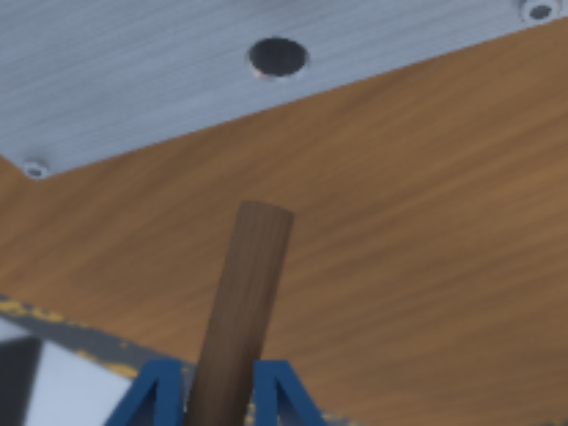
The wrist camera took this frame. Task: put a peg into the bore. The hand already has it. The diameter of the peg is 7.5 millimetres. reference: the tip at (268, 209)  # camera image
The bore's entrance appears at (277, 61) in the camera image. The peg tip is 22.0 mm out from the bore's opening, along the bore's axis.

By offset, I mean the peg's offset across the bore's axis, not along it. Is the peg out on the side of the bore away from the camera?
Yes
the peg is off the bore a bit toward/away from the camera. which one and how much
away, 4.1 mm
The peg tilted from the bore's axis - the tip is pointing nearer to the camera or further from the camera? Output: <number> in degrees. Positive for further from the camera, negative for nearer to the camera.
-20
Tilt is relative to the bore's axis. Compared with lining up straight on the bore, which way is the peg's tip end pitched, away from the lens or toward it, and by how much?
Toward the lens, 20°
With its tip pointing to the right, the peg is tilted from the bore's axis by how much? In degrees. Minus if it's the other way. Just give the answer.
10
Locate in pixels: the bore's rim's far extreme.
(276, 79)
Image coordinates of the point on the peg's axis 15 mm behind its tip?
(238, 323)
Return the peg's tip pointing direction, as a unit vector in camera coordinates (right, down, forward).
[0.26, -0.94, 0.22]
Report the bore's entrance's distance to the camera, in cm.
10.7 cm
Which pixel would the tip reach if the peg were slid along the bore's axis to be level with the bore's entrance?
(277, 80)
